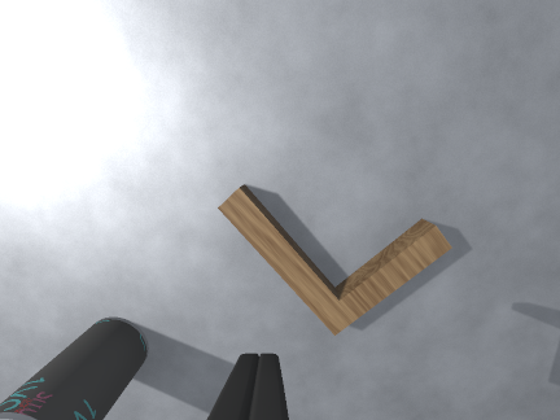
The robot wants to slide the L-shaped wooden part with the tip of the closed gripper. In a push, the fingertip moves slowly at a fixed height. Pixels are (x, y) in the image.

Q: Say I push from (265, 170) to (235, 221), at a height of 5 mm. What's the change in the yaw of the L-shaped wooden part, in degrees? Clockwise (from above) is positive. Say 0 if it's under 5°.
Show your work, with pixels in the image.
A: In the image, it goes mostly down.
The center of mass is at (329, 264). Projected to the push's height, it's at (328, 260).
The push's line passes left of the center of mass.
Pushing down, left of the center of mass, turns it counterclockwise.
Answer: -16
